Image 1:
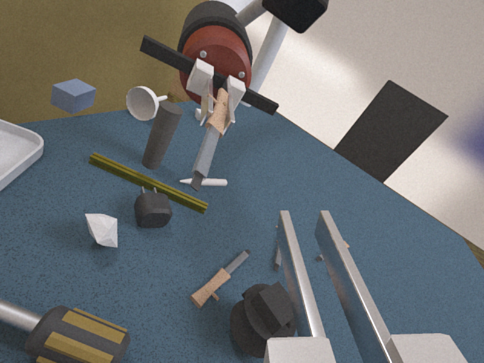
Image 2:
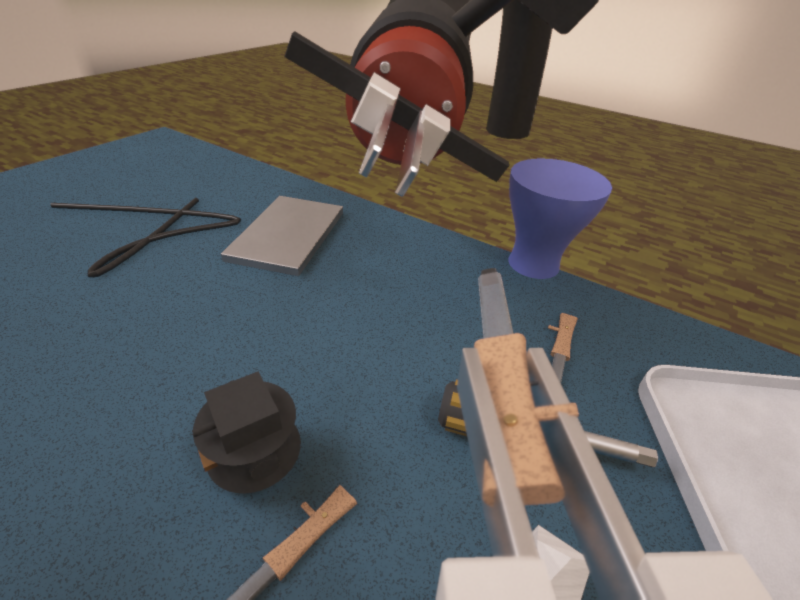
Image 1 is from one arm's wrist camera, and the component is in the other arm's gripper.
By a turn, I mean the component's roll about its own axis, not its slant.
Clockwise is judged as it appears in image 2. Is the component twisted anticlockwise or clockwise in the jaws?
Anticlockwise

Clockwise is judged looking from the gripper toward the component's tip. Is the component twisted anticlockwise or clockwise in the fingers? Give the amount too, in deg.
Anticlockwise, 17°

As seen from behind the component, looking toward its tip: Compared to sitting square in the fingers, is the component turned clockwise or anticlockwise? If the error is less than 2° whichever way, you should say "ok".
Anticlockwise
